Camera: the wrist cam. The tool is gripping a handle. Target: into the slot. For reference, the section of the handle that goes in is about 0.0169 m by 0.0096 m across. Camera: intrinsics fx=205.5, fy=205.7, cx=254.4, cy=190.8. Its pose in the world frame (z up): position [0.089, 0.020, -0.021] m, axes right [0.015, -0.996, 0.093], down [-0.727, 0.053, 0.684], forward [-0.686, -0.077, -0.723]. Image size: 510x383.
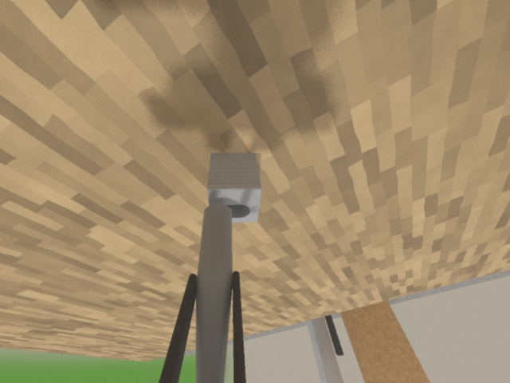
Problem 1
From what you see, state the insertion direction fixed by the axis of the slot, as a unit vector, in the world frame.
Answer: [0.00, 0.00, -1.00]

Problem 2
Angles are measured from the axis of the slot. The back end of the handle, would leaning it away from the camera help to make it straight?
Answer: No

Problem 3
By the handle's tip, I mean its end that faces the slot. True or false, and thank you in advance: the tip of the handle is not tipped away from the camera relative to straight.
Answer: True

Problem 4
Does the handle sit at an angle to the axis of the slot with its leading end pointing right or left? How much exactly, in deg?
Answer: 0°

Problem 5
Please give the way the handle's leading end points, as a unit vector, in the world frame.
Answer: [0.05, 0.00, -1.00]

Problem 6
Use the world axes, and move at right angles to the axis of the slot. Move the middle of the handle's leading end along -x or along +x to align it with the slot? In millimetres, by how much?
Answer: 9.5 mm -x

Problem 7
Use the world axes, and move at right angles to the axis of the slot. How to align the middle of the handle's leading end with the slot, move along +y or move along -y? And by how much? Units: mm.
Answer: 10.0 mm -y

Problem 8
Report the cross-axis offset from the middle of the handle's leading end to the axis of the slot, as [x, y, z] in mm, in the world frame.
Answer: [-9.5, -10.0, 0.0]

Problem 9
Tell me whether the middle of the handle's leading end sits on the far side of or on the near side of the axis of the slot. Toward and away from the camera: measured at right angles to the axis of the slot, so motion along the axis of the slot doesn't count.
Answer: Near side

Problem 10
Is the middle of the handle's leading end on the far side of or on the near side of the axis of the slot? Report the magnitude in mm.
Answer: 8.6 mm to the near side

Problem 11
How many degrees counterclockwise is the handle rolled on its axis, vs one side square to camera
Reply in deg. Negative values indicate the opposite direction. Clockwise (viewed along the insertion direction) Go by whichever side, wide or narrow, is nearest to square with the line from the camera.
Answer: 5
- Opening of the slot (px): (234, 211)
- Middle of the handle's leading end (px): (218, 206)
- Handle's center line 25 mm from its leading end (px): (216, 242)
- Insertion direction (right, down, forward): [-0.09, -0.68, 0.72]

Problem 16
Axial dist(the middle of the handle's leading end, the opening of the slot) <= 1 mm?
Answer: No
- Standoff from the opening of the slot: 3.2 mm
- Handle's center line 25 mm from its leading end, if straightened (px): (216, 240)
